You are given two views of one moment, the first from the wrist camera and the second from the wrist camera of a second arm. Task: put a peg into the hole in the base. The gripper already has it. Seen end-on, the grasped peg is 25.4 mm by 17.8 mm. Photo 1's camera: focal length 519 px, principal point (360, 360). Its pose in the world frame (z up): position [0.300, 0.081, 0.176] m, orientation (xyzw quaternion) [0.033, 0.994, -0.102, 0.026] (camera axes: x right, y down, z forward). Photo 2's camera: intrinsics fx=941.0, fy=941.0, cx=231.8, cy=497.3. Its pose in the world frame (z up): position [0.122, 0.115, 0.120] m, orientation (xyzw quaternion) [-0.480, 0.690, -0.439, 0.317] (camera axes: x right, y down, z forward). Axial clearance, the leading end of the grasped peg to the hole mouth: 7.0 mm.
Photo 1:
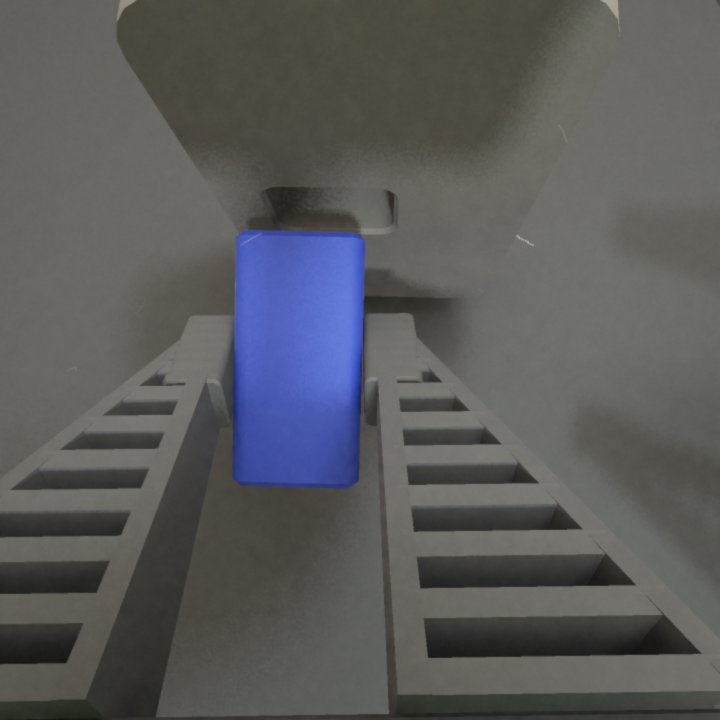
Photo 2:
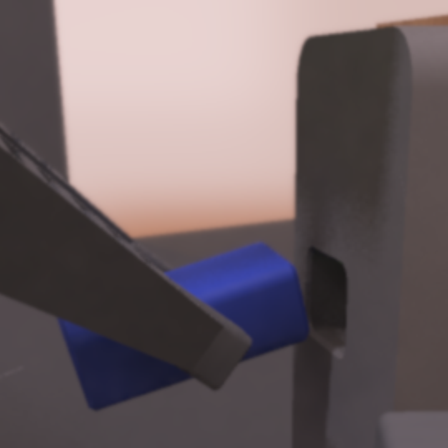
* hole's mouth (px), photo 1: (332, 212)
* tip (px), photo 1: (304, 238)
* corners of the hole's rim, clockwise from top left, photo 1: (261, 189), (393, 191), (393, 232), (281, 230)
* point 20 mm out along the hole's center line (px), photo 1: (326, 302)
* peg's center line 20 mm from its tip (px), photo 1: (302, 335)
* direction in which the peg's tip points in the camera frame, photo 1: [0.03, -1.00, -0.04]
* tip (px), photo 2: (287, 288)
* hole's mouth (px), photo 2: (324, 301)
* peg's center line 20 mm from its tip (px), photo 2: (202, 316)
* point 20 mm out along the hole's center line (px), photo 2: (236, 307)
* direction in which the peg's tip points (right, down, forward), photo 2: [0.94, -0.33, 0.11]
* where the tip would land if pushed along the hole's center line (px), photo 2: (317, 286)
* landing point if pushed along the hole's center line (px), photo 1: (306, 207)
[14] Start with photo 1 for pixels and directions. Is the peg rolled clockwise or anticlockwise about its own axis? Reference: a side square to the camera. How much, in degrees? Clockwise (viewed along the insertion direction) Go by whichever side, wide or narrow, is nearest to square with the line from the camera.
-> 6.7° anticlockwise
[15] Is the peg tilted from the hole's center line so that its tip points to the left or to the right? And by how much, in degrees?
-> 2.8° left
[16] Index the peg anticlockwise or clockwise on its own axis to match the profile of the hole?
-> anticlockwise
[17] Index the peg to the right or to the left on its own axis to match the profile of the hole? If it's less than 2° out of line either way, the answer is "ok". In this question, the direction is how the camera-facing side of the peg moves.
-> left
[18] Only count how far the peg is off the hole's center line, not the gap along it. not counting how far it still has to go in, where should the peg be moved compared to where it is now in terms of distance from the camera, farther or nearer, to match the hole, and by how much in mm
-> farther, 1 mm
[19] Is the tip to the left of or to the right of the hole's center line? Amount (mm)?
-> 6 mm left
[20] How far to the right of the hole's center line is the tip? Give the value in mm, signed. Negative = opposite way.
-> -6
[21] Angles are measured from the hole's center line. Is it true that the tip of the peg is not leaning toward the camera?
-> No
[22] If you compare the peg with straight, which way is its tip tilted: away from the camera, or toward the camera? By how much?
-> Toward the camera, 13.8 degrees
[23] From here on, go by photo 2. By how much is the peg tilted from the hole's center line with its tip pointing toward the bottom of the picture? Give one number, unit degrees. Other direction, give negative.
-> -13.8
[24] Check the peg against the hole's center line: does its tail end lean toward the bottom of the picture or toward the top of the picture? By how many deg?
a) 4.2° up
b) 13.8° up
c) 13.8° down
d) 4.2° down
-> c
